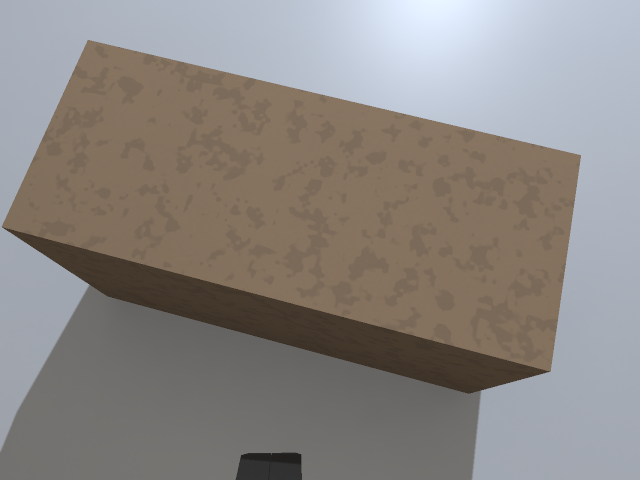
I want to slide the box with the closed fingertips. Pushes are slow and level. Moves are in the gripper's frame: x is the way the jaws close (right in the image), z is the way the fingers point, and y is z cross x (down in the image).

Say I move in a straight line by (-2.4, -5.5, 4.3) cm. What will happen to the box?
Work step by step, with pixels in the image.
The push goes from (272, 463) to (180, 172).
In the image, it goes mostly up.
The center of mass is at (301, 238). Projected to the push's height, it's at (301, 230).
The push's line passes left of the center of mass.
Pushing up, left of the center of mass, turns it clockwise.
Answer: It slides, and turns clockwise by about 30° (seen from above).

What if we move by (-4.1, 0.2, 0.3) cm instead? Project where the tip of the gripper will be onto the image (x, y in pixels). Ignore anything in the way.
(87, 466)
